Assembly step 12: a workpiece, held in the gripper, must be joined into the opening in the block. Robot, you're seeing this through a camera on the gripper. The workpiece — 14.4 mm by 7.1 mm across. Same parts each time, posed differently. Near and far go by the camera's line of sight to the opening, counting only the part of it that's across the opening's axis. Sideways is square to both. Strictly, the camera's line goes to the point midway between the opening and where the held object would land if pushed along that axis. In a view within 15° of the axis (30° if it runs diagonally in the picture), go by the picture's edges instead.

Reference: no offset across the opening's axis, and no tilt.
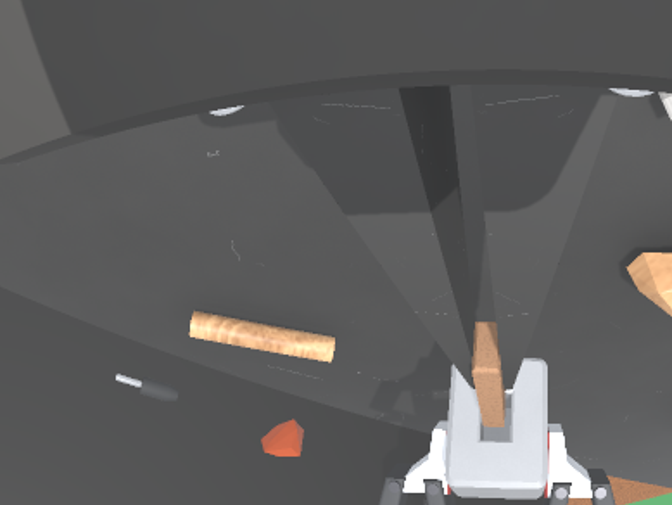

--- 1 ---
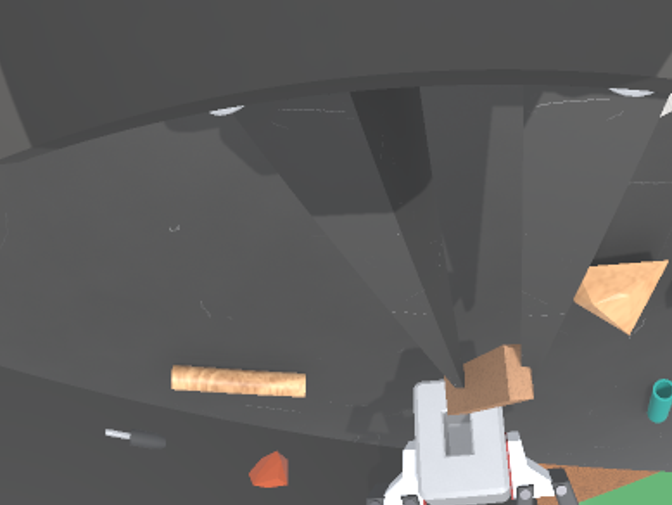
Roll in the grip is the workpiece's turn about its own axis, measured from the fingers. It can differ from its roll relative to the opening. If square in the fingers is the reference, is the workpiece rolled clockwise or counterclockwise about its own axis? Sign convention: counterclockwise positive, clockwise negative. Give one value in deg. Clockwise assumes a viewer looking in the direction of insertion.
9

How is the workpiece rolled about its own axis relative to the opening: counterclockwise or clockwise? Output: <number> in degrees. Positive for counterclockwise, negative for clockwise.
4

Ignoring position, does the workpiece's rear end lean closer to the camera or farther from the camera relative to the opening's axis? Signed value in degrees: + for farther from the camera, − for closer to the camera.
-21

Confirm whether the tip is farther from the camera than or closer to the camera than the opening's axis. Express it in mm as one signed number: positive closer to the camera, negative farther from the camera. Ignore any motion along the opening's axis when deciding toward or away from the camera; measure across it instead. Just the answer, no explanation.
-4
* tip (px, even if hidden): (454, 394)
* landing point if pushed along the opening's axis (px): (463, 420)

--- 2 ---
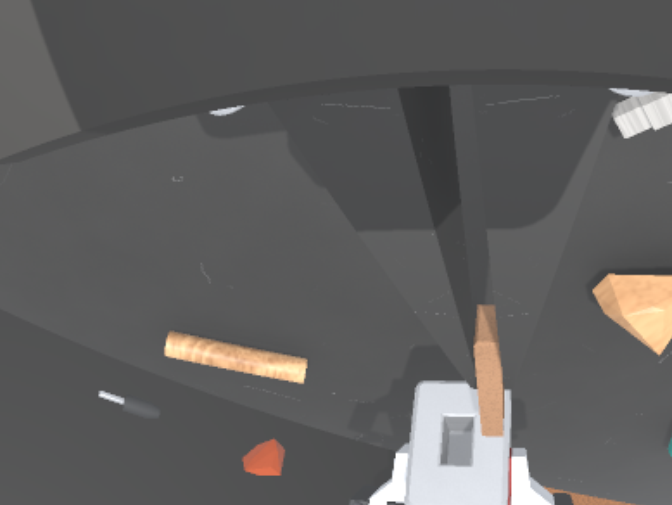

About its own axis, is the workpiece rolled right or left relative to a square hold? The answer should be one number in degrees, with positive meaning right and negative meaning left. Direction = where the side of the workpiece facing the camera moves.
0

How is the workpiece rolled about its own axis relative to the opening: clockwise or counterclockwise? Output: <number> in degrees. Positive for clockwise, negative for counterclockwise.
0

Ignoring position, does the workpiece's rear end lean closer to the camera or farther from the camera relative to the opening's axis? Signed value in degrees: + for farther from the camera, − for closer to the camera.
10

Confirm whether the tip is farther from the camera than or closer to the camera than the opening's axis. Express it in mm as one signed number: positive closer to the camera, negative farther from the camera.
0
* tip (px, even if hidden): (493, 419)
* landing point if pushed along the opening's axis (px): (494, 429)

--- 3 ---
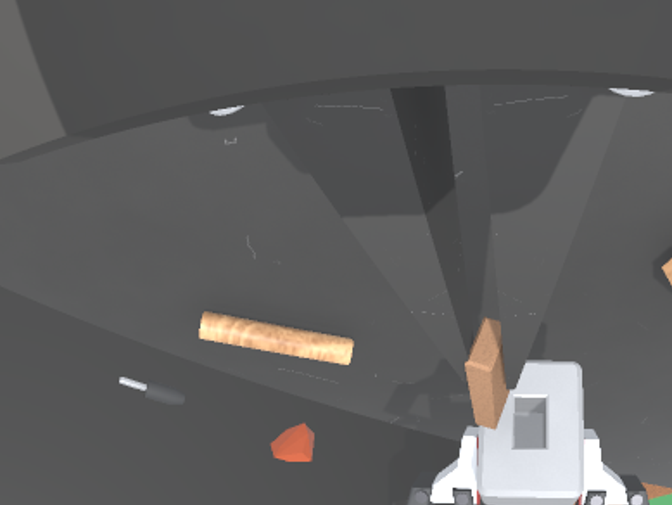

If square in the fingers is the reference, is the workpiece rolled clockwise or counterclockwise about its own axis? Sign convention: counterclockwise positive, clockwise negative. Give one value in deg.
-17

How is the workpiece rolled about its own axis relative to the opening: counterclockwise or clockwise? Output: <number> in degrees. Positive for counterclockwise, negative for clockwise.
-17

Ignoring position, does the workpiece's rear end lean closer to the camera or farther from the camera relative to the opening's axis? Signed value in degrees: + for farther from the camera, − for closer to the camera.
1

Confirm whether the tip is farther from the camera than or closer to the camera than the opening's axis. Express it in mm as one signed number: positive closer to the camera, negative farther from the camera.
-4
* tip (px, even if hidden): (492, 408)
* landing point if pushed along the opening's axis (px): (493, 410)

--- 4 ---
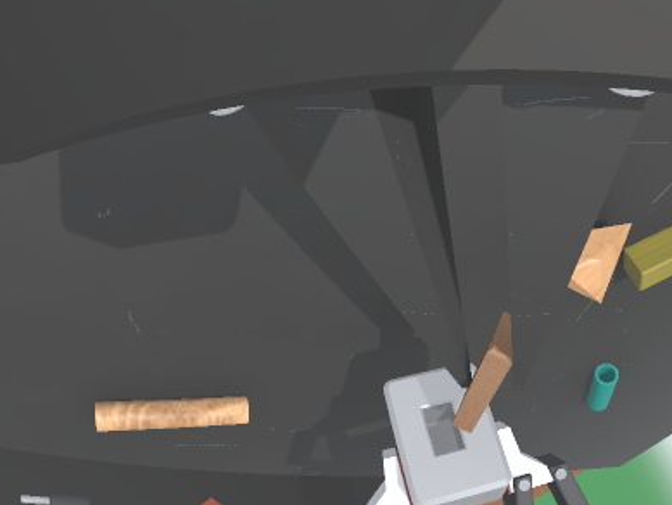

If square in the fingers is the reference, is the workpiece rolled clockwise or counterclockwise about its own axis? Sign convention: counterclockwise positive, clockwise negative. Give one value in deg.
-16

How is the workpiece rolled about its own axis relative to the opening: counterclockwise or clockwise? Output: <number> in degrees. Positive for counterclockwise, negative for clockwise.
-37

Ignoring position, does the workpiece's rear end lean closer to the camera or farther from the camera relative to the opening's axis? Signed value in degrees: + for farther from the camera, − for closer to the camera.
4

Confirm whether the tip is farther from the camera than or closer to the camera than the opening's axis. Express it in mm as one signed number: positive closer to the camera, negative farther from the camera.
-3
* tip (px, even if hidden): (467, 412)
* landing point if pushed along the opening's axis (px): (466, 422)

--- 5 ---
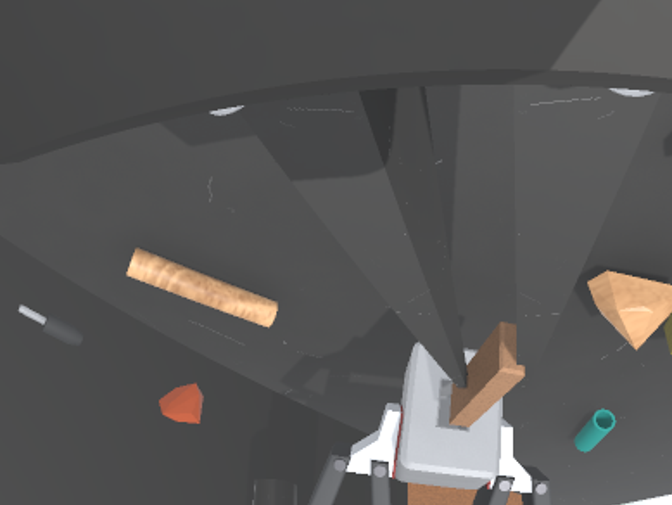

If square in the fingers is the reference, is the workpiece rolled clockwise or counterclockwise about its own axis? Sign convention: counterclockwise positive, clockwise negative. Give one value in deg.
0

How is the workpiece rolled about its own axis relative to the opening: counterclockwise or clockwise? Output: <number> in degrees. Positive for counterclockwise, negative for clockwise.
0

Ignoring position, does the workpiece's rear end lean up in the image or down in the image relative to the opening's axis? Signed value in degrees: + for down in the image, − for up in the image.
0

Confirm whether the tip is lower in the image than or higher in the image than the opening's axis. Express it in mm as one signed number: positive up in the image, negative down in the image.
-5
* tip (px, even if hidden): (459, 406)
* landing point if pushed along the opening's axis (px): (453, 415)
